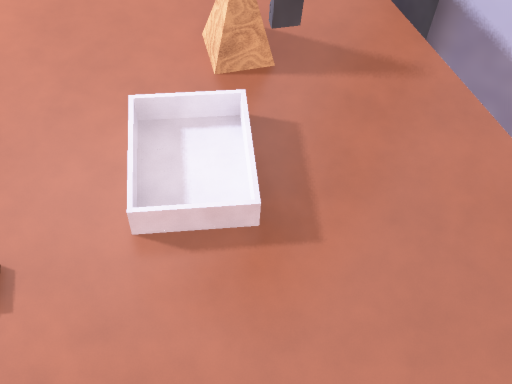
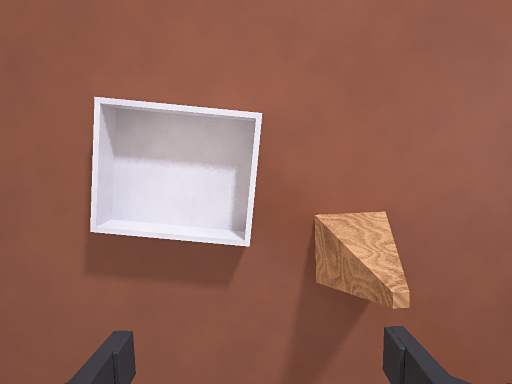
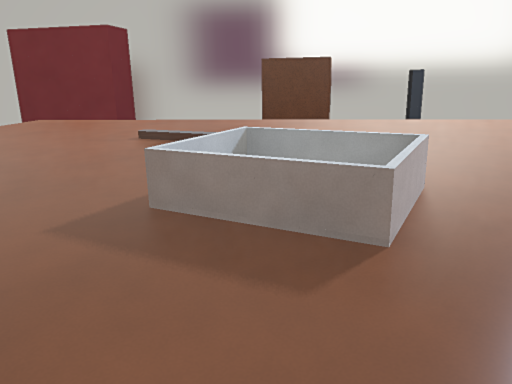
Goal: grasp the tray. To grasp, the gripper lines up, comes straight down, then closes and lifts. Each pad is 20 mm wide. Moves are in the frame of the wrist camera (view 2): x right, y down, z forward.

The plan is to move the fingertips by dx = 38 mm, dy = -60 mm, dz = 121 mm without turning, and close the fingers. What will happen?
It's held firmly, and lifts cleanly.
